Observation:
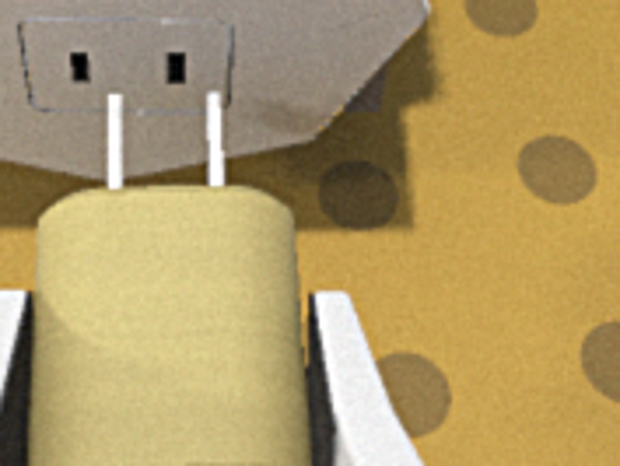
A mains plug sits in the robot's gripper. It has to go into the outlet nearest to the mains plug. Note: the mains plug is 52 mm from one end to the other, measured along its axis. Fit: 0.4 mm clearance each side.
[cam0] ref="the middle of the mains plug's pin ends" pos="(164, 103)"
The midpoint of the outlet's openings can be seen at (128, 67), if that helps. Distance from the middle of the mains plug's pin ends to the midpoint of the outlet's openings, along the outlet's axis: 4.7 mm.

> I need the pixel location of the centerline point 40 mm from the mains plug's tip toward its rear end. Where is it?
(169, 404)
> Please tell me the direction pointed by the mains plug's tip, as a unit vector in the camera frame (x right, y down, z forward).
[-0.04, -0.81, 0.58]
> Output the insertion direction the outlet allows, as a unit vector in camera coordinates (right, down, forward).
[0.00, -0.79, 0.61]
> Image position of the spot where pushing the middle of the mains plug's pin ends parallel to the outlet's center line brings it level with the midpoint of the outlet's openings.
(165, 73)
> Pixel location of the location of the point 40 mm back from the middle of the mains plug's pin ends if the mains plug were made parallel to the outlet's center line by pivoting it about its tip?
(157, 400)
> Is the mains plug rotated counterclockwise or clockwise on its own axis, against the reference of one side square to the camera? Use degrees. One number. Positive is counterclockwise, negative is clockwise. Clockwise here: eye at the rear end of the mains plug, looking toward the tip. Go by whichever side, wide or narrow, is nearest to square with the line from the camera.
0
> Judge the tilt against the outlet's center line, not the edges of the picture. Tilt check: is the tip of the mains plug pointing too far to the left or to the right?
left
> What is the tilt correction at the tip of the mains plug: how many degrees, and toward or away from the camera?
2° away from the camera
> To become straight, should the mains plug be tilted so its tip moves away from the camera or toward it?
It should be tilted so its tip moves away from the camera.
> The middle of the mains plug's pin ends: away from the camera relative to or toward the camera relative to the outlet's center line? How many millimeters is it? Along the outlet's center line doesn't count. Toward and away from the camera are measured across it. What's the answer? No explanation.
Away, 1.1 mm
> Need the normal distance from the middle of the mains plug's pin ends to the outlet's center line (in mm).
5.1 mm
